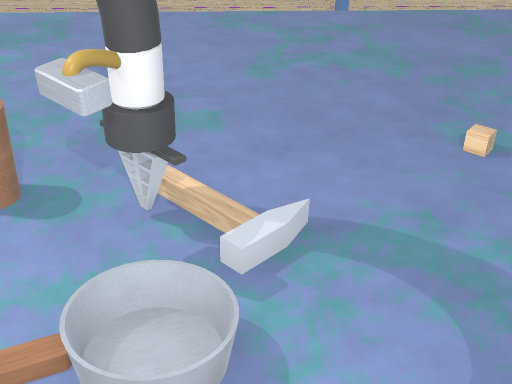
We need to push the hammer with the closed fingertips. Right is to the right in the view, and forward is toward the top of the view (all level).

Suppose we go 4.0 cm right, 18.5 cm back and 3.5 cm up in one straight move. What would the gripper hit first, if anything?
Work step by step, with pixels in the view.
Path of the gripper's tip: (146, 207) to (161, 307)
Height above the table: 1.0 cm to 4.5 cm
After 12.4 cm, a finger hits the pan at (157, 260).
Answer: The pan
